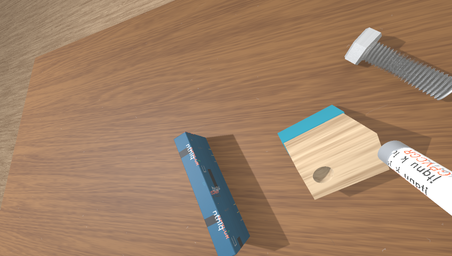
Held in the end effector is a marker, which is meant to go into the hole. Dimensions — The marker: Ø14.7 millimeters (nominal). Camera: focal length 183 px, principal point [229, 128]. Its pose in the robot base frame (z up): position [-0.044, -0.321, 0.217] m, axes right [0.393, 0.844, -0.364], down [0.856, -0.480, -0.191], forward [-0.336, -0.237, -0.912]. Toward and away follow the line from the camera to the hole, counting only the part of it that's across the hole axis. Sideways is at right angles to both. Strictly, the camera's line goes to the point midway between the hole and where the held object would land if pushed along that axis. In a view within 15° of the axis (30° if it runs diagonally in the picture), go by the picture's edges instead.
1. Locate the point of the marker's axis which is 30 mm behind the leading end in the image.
[439, 184]
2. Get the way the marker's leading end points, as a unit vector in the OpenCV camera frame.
[0.03, -0.41, 0.91]
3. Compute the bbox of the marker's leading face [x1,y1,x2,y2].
[378, 141, 400, 159]
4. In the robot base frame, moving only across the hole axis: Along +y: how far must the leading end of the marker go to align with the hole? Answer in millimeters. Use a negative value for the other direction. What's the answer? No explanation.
-38.3
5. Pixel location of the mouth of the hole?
[323, 174]
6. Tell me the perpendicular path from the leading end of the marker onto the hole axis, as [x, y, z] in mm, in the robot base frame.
[14.7, -38.3, -12.3]
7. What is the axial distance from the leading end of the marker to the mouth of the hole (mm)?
23.0 mm
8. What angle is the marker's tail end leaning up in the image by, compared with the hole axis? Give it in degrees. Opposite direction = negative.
0
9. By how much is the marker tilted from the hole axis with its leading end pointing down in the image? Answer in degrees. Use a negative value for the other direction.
0
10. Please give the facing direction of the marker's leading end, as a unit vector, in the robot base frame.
[-0.65, 0.00, -0.76]
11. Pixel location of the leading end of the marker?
[389, 150]
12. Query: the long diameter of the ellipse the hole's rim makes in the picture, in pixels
22 px
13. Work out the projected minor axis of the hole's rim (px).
16 px
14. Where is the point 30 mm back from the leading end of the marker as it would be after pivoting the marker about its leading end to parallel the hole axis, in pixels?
[440, 184]
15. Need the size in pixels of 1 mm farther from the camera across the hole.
1.0
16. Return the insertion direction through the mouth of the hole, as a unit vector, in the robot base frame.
[-0.64, 0.00, -0.77]
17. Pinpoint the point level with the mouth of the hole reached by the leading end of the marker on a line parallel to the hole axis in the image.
[364, 134]
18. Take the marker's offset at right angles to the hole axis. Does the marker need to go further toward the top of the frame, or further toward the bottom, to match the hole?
Further toward the bottom
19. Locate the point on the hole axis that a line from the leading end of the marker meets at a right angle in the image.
[338, 196]
